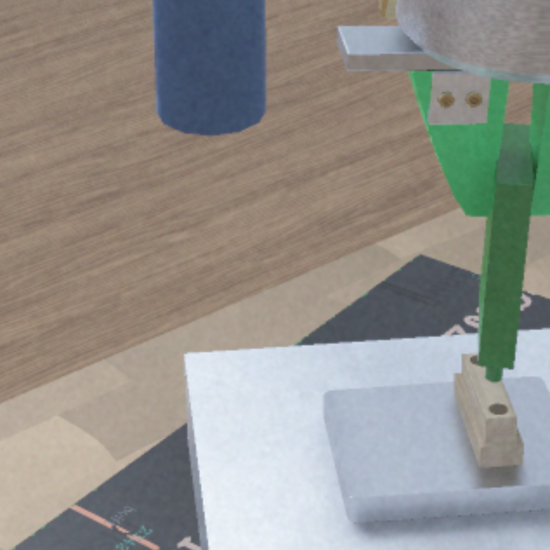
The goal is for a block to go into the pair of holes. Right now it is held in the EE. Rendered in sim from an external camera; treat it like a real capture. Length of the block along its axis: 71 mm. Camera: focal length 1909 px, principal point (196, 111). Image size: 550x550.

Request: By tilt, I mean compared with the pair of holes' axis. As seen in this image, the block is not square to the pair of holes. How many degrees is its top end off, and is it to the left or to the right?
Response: 3.1 degrees, to the right

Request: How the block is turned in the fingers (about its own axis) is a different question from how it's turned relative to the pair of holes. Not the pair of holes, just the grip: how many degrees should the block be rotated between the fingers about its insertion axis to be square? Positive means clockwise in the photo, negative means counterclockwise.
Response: -12.3°

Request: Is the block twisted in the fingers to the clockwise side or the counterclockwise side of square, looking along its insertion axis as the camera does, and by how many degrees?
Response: the clockwise side, 12.3 degrees

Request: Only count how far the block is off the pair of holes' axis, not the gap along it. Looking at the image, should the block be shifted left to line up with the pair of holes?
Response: Yes

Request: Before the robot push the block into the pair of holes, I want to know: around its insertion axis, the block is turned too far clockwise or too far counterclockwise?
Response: Too far clockwise

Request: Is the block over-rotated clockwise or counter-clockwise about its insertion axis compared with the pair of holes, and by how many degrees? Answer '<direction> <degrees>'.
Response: clockwise 12.3

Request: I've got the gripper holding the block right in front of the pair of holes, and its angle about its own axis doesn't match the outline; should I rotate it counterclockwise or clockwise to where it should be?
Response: Rotate it 12.3° counterclockwise.

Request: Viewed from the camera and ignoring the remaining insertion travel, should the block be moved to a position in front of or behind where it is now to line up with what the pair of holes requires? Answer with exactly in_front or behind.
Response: behind

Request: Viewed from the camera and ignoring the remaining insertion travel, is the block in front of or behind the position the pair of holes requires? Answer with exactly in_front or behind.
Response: in_front
